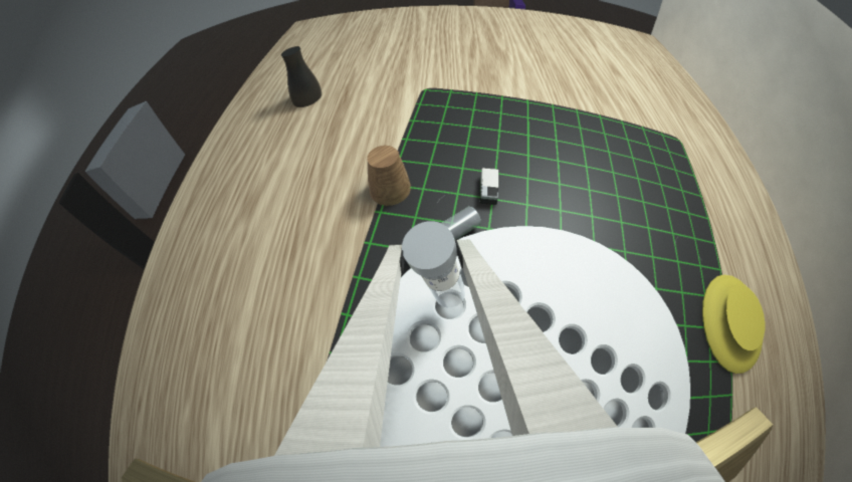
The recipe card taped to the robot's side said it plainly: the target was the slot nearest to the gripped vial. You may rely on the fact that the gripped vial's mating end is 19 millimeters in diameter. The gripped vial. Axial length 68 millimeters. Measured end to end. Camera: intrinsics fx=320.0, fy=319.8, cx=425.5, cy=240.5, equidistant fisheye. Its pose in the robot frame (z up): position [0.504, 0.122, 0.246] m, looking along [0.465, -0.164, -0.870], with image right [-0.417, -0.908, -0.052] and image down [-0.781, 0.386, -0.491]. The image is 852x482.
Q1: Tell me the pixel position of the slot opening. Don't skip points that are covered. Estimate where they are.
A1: [449, 304]
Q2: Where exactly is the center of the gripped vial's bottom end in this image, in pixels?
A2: [450, 293]
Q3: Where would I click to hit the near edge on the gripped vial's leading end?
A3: [449, 306]
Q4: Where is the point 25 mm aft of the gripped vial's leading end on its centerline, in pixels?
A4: [443, 279]
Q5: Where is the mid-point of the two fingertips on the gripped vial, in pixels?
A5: [430, 246]
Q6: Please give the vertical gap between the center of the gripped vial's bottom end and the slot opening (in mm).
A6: 24
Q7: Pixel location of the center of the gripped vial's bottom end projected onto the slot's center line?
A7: [450, 292]
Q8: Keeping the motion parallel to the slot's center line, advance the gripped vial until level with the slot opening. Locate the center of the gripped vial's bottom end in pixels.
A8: [449, 305]
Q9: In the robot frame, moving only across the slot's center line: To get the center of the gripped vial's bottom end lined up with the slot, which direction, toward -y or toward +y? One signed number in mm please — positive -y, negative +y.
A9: 0
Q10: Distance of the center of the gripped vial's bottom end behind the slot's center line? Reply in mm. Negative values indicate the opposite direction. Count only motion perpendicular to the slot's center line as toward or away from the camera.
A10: 0
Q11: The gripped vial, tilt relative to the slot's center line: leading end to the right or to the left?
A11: Right
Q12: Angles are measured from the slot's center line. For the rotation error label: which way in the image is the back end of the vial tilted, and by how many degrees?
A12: Left, 8.9°
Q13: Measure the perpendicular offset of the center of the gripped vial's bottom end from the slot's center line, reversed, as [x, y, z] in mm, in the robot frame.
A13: [0.4, -0.1, 0.0]
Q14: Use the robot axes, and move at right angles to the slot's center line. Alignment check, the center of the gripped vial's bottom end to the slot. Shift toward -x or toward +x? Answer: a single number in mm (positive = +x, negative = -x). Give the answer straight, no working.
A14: 0
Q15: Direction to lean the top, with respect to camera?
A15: Away from the camera.
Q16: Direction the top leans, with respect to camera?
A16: Toward the camera.
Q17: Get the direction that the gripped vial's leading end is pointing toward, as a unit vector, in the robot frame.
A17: [-0.04, -0.16, -0.99]
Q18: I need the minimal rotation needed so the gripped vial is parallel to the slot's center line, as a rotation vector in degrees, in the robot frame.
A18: [9, -2, 0]
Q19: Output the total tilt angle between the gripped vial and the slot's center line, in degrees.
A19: 9.2
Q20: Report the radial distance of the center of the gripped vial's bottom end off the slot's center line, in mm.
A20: 0
